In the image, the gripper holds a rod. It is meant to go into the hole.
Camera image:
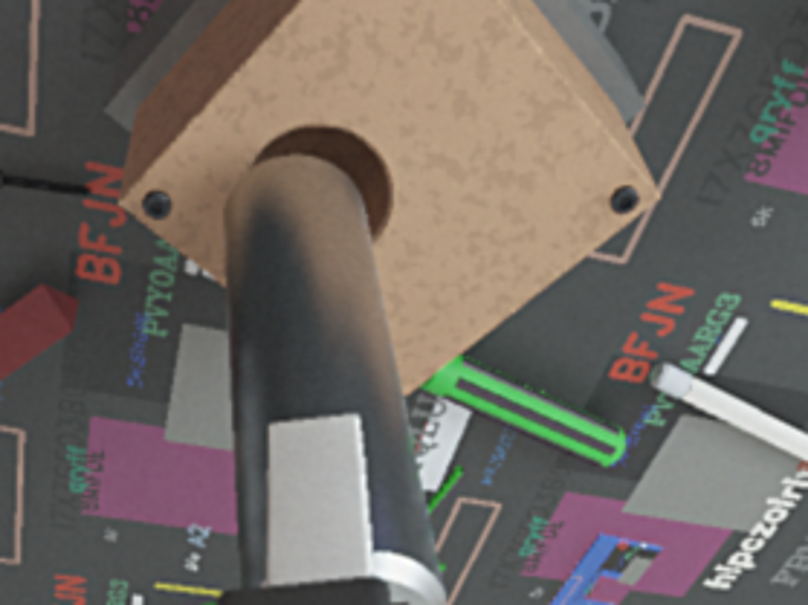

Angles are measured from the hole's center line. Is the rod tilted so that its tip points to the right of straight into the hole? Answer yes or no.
no
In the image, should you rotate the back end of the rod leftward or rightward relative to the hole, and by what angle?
Leftward, 3°
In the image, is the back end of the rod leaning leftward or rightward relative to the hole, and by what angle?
Rightward, 3°
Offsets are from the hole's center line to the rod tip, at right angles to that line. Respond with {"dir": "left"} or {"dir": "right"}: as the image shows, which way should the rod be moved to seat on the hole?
{"dir": "right"}
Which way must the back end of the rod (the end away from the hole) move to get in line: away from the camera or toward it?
Toward it
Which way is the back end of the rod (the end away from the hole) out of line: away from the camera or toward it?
Away from the camera
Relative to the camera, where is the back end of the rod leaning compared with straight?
Away from the camera
